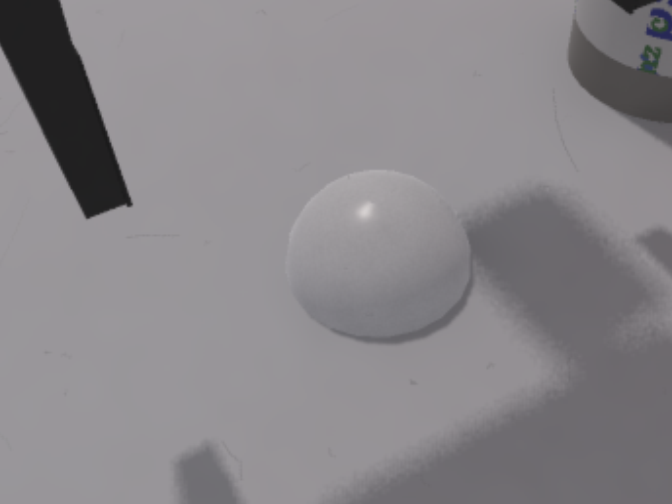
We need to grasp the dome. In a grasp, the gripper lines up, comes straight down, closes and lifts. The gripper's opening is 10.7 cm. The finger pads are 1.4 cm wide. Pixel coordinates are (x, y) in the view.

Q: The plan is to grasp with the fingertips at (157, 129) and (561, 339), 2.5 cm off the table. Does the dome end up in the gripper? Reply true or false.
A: false
